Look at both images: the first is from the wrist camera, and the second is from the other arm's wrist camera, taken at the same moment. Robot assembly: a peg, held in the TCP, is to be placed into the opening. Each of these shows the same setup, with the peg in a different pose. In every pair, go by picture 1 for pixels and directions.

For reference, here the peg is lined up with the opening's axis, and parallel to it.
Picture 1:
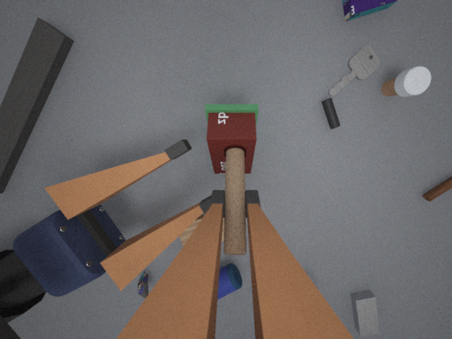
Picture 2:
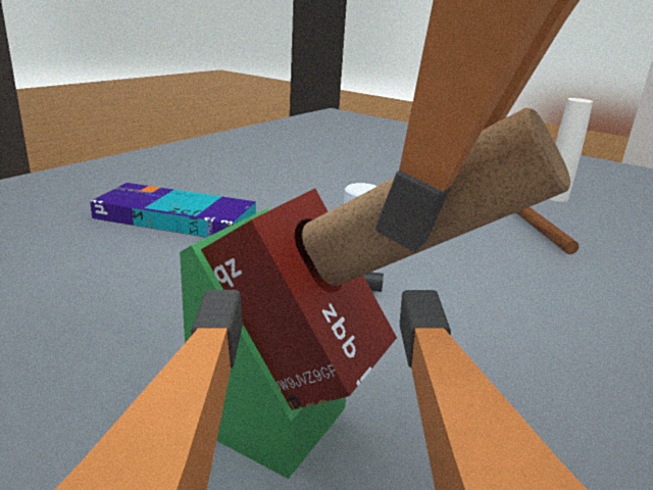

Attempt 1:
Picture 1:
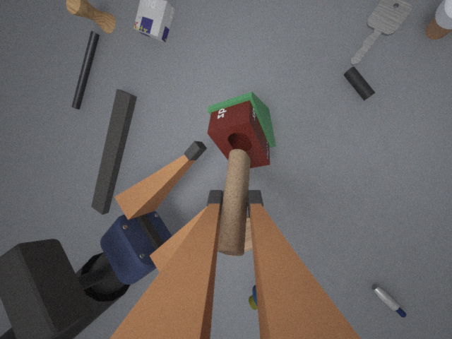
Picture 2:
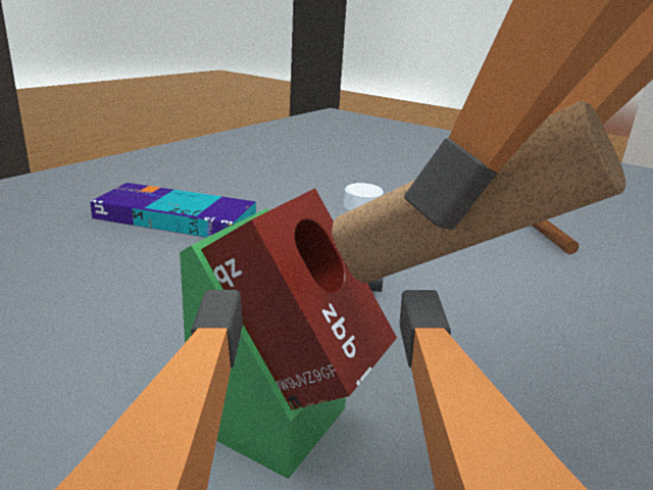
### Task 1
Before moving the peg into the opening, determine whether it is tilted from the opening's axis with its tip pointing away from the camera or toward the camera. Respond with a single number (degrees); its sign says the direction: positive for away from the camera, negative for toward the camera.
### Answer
-2
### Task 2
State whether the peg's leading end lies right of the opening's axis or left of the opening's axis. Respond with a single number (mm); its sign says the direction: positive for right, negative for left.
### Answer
0.7
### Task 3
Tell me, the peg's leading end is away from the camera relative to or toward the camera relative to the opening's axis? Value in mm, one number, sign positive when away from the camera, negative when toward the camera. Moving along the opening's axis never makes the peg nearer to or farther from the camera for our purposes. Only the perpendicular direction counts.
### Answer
2.4
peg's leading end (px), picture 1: [240, 156]
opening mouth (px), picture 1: [240, 143]
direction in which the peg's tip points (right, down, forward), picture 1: [0.10, -0.86, 0.50]
